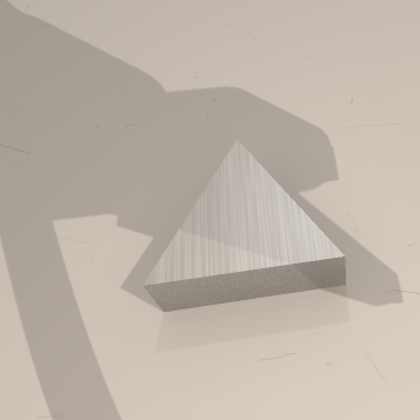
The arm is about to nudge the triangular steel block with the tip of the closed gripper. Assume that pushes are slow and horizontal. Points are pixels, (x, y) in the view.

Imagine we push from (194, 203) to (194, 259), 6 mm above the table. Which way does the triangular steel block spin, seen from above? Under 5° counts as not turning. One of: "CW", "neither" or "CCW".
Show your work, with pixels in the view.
In the view, it goes mostly down.
The center of mass is at (248, 237). Projected to the push's height, it's at (250, 243).
The push's line passes left of the center of mass.
Pushing down, left of the center of mass, turns it counterclockwise.
Answer: CCW
